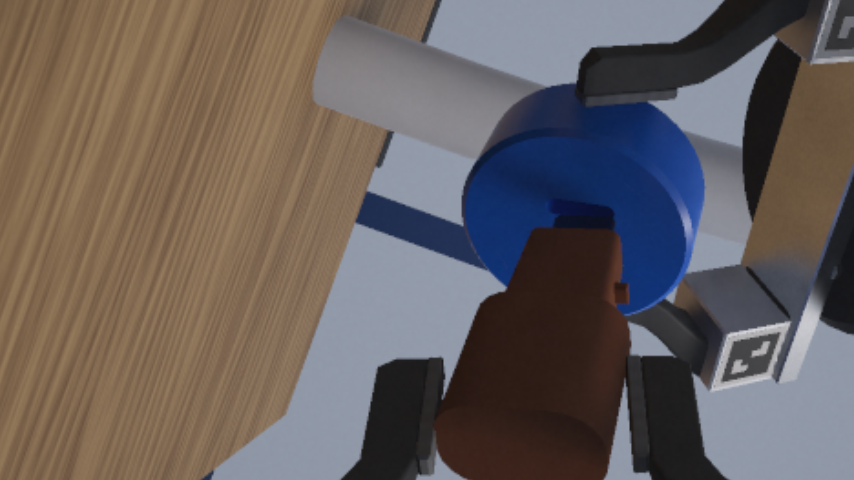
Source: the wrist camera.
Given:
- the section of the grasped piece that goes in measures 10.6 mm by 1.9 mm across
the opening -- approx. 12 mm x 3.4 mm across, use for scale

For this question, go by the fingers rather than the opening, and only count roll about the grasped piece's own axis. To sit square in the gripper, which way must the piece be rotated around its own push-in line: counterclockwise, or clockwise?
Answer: It must be rotated clockwise, by 6 degrees.
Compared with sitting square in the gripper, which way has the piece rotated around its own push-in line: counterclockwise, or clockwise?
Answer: It has rotated counterclockwise, by 6 degrees.
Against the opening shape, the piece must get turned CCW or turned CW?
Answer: CW
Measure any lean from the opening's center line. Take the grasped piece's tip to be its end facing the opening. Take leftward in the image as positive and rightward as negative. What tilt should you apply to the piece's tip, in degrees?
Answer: -3°
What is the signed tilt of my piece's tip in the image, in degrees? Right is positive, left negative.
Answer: -3°
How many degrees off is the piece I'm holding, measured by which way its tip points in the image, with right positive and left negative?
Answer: -3°
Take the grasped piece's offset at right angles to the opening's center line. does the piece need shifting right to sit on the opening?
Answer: no
